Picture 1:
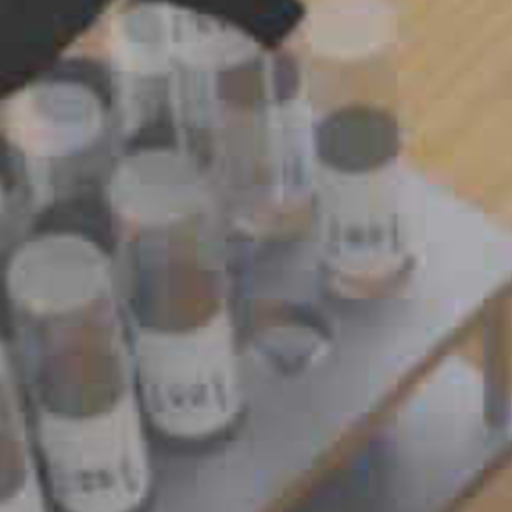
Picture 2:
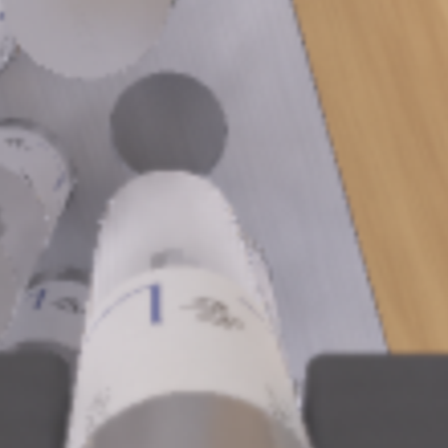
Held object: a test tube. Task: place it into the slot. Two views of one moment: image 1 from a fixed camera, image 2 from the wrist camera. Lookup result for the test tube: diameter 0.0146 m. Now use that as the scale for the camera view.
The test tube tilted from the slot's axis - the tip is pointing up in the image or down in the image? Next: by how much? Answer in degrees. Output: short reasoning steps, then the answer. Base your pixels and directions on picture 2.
Tip at (166,211)
50 mm back along its center line: (178,359)
If it were straight, that would be at (155,350)
The difference has a component of 8.6 px down in the image
At about 12.7 px/mm, that's 8.6 / 12.7 = 0.7 mm
Its tail end leans asin(0.7 / 50) = 1° that way, so its tip points up in the image
Answer: 1° up
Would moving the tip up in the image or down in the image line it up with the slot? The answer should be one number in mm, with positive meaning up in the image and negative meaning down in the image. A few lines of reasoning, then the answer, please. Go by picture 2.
Tip at (166,211), slot at (167,131)
Gap along the axis ≈ 25.8 mm
Pushed straight in, it lands at (169,171)
Its miss has a component of 39.4 px down in the image
Scale that way ≈ 7.5 px/mm
Offset = 39.4 / 7.5 = 5.3 mm
Answer: 5.3
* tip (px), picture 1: (242,251)
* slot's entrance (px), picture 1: (282,339)
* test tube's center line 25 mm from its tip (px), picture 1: (229,147)
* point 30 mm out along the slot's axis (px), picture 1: (268,218)
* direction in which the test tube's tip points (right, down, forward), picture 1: [-0.01, 0.49, 0.87]
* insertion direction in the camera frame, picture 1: [0.00, 0.52, 0.86]
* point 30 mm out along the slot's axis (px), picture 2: (163,172)
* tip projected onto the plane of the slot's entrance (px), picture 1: (255,354)
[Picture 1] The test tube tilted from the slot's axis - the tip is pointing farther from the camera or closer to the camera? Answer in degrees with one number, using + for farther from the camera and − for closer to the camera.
2
